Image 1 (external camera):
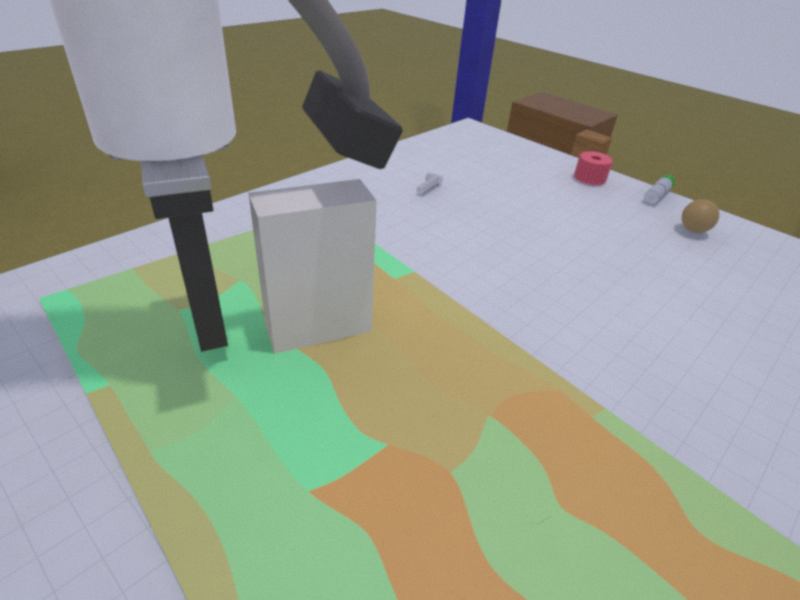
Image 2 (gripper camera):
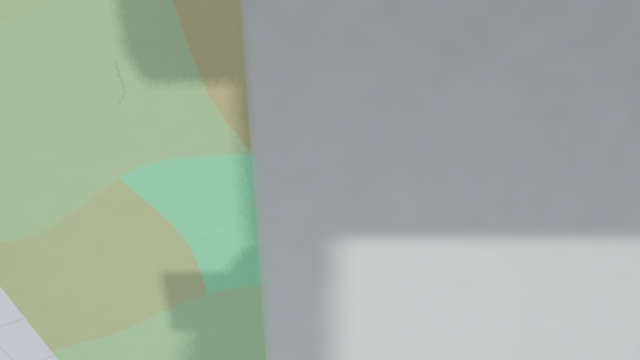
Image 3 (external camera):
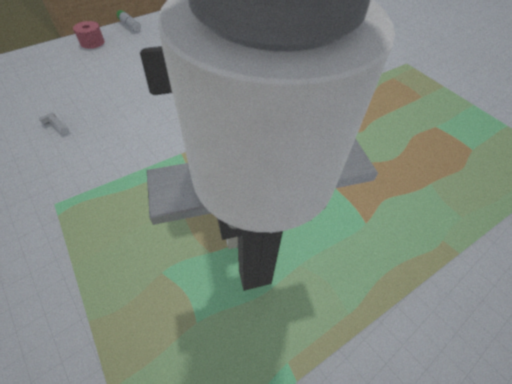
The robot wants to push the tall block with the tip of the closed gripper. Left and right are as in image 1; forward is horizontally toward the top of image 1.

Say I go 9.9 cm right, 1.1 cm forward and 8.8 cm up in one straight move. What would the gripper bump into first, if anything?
The tall block
